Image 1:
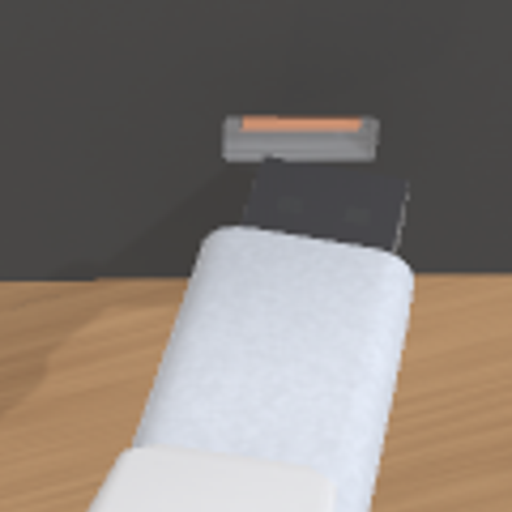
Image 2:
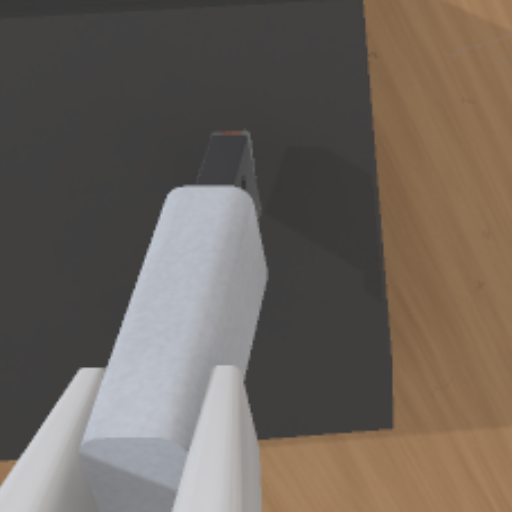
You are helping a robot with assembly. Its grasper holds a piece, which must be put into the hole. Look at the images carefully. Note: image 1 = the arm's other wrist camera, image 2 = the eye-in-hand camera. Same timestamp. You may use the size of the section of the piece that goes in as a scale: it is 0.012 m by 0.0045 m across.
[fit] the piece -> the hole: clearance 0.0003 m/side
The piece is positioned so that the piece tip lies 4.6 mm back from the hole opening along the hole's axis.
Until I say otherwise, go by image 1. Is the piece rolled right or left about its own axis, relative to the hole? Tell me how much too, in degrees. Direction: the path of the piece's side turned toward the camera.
0 deg
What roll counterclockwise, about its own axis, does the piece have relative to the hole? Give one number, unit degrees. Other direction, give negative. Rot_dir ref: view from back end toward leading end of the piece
0
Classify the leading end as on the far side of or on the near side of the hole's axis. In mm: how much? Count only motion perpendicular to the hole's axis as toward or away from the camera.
Far side, 1.3 mm
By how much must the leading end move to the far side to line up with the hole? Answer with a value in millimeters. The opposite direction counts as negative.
-1.3
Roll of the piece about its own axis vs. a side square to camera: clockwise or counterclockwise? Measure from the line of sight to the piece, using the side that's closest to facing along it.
Counterclockwise
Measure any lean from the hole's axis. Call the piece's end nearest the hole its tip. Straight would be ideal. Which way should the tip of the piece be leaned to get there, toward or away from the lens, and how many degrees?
Toward the lens, 8°
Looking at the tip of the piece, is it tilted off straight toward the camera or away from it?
Away
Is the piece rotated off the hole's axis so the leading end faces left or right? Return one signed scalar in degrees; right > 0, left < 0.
14
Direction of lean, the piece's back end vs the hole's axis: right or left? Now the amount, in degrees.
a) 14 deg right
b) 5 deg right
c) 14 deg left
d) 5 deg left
c
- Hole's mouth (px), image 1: x=301, y=138
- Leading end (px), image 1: x=334, y=186
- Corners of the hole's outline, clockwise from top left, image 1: x=225, y=116, x=380, y=118, x=374, y=160, x=222, y=159
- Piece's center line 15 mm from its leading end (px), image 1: x=300, y=309
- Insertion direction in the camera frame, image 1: [-0.22, -0.72, 0.66]
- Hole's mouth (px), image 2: x=235, y=175
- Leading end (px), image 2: x=237, y=172
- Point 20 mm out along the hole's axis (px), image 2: x=216, y=245
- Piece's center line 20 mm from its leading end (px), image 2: x=205, y=282
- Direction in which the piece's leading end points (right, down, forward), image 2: [0.00, -0.62, 0.79]
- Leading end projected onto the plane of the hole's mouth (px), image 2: x=240, y=158
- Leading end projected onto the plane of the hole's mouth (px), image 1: x=330, y=147
